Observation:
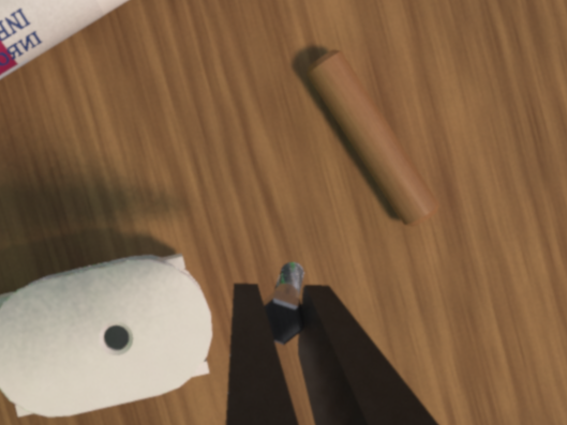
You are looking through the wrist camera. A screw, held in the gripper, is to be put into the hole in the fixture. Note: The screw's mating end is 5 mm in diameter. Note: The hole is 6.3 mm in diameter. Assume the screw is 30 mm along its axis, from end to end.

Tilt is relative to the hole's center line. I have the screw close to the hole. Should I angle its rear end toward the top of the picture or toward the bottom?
Top
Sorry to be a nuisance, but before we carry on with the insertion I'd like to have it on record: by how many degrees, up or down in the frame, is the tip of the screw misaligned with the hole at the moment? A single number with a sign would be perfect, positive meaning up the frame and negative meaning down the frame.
+13°
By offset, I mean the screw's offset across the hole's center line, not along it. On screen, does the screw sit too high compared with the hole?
Yes
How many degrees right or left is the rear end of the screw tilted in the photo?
13° left.
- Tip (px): (292, 272)
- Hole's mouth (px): (116, 338)
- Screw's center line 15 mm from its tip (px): (285, 295)
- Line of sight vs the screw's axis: 18°
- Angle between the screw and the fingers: 14°
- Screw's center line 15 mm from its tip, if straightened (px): (304, 278)
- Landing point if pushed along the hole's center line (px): (275, 264)
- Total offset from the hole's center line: 42.7 mm
